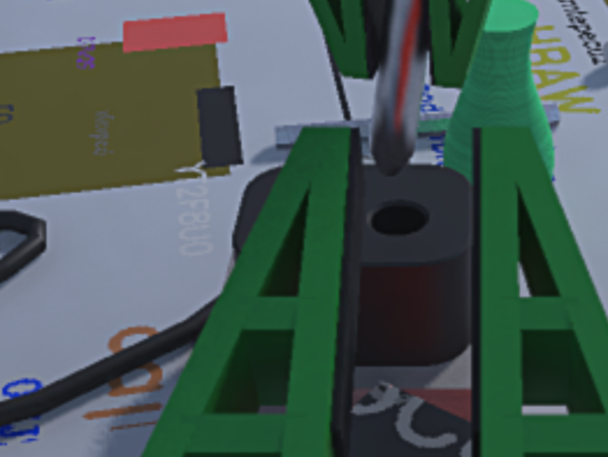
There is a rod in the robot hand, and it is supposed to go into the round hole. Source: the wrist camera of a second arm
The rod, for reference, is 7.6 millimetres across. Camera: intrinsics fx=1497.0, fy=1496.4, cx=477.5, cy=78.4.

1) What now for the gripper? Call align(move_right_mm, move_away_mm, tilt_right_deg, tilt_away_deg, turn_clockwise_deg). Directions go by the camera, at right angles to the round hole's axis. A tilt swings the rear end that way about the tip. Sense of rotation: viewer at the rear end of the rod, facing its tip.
align(1.2, -2.0, -8, 6, 0)
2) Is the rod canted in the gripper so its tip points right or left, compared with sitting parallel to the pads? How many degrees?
Left, 9°
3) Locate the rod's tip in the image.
(388, 170)
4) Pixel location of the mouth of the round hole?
(398, 217)
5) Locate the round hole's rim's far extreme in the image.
(397, 202)
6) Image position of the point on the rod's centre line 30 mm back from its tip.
(408, 14)
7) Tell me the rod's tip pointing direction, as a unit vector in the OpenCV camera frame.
[-0.13, 0.82, 0.55]
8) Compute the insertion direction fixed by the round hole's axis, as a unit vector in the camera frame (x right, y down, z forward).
[0.01, 0.87, 0.48]
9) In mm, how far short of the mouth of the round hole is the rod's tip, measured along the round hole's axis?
8.0 mm
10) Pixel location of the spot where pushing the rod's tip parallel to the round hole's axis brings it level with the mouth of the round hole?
(390, 210)
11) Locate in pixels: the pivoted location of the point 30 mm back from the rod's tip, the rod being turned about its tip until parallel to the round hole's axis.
(382, 5)
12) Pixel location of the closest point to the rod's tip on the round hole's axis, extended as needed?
(396, 176)
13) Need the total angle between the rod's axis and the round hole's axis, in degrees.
9°
